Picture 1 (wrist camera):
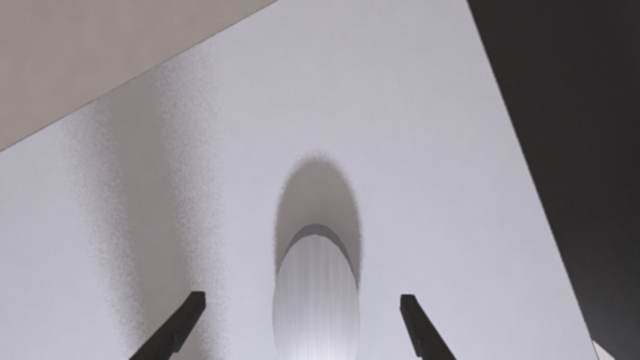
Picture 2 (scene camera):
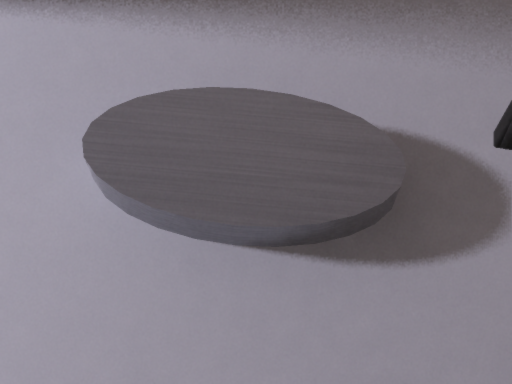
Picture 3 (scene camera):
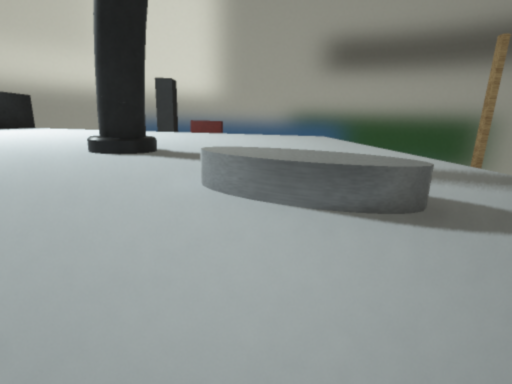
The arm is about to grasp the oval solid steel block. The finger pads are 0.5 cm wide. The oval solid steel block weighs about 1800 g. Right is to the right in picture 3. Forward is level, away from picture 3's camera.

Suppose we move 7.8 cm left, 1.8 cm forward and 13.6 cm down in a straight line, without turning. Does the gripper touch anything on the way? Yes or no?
Yes
